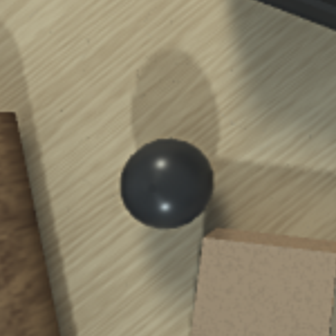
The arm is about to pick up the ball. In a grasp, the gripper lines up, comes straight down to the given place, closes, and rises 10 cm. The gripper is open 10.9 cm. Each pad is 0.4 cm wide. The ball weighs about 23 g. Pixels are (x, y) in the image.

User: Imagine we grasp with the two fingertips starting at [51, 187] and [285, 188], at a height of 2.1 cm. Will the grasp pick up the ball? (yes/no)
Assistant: yes
